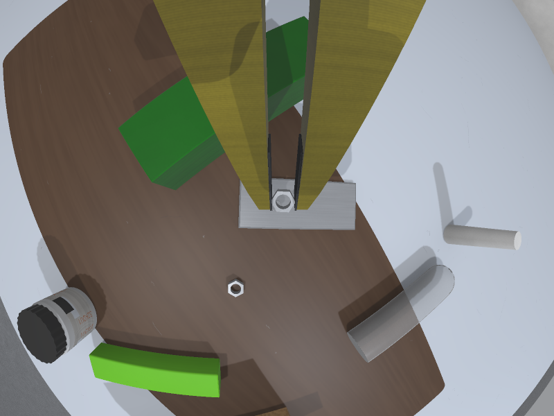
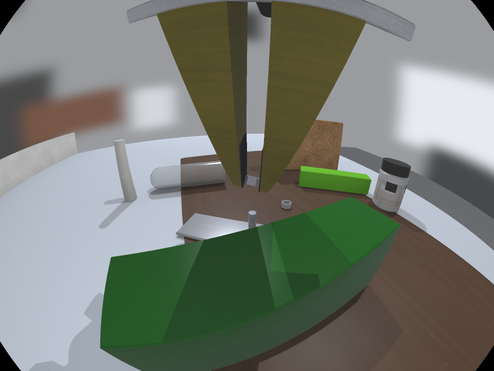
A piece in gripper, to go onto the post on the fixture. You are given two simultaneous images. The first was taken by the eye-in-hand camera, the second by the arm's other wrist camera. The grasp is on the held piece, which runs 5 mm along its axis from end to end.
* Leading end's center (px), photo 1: [283, 199]
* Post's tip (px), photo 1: [276, 205]
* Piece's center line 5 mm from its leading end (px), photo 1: [283, 201]
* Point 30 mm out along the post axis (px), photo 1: [285, 203]
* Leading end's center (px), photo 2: [252, 184]
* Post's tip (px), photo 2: [252, 212]
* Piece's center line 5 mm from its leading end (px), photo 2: [253, 177]
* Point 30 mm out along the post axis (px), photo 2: [253, 172]
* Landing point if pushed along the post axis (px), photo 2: [251, 214]
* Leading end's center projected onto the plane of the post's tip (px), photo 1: [276, 201]
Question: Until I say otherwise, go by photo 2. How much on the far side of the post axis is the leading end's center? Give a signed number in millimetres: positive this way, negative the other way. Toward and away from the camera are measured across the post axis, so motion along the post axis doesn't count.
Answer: -2.4
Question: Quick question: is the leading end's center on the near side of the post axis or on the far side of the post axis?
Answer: Near side
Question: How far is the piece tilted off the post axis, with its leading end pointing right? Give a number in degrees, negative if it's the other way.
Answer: -13
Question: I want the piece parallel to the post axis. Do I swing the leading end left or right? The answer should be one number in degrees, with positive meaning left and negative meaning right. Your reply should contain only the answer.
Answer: -13
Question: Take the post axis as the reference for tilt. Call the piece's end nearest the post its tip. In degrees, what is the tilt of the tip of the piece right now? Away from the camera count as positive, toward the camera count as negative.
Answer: -15°
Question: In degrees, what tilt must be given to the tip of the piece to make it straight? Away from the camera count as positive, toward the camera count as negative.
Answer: +15°
